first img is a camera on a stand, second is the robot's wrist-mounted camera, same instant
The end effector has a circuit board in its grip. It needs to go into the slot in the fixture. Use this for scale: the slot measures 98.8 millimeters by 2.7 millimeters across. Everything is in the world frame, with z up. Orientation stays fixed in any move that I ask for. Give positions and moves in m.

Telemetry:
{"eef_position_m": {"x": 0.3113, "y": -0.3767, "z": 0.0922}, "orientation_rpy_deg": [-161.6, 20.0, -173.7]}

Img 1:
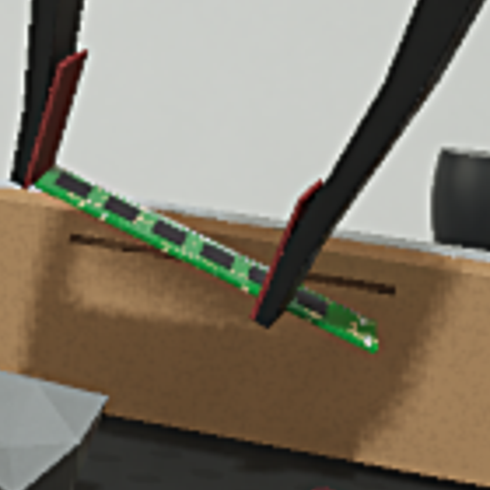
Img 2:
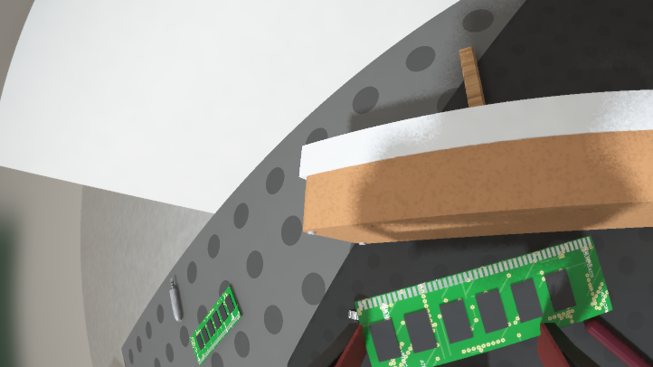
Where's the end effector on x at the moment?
0.3113

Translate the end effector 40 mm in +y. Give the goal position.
{"x": 0.3113, "y": -0.3367, "z": 0.0922}
